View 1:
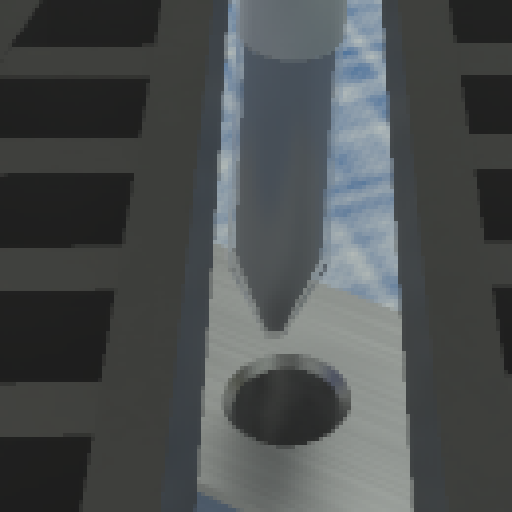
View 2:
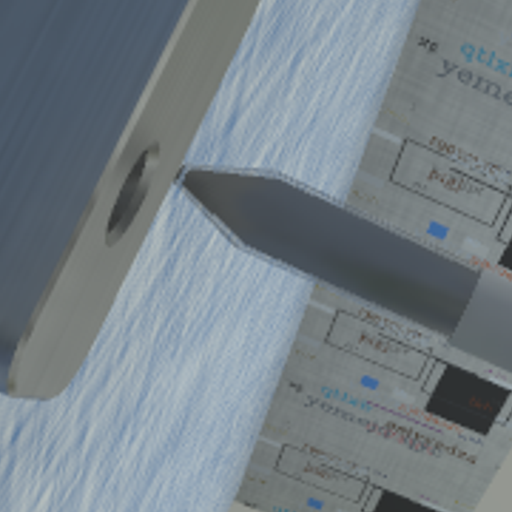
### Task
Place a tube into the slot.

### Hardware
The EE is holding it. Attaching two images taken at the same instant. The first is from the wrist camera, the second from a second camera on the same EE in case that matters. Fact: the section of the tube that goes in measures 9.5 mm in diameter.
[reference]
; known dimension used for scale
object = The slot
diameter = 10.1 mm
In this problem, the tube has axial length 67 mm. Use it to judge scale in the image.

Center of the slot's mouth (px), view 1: (286, 398)
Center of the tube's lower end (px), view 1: (273, 330)
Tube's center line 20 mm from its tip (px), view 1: (283, 155)
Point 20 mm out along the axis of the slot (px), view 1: (291, 221)
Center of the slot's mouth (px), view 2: (133, 194)
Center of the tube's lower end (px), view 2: (179, 173)
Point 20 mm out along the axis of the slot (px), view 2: (319, 274)
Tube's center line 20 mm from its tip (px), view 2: (354, 254)
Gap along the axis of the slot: 0.22 cm
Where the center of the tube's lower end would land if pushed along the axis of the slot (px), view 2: (159, 165)
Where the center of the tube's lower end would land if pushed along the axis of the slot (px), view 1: (273, 348)
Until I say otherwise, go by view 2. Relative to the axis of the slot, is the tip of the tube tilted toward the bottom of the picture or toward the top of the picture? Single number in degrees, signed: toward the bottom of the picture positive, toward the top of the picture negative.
-1
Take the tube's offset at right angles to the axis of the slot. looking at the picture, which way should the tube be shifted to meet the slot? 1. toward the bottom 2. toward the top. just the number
1
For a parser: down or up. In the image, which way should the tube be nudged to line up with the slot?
down
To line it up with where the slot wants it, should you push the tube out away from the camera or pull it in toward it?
Pull in
